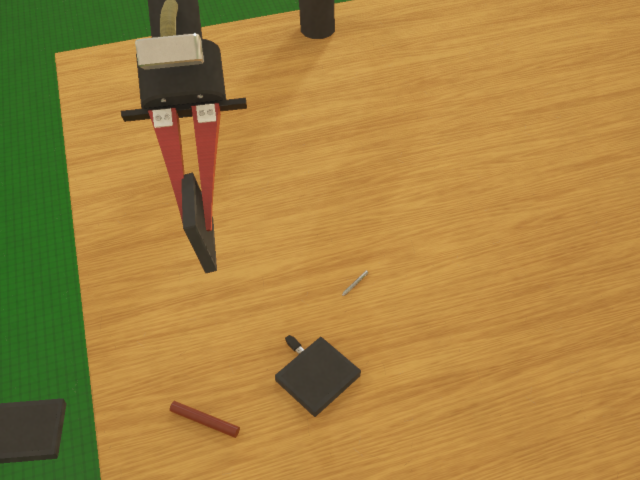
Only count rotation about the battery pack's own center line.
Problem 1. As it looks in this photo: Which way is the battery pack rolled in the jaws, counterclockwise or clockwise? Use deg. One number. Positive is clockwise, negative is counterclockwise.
-10
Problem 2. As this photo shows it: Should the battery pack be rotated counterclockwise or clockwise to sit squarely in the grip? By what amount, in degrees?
clockwise, 10 degrees
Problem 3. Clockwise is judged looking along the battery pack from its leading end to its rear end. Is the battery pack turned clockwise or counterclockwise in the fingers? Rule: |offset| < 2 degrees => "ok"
counterclockwise
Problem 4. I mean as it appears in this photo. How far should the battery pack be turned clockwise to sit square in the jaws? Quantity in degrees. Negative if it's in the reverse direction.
10
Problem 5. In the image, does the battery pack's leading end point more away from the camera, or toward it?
toward
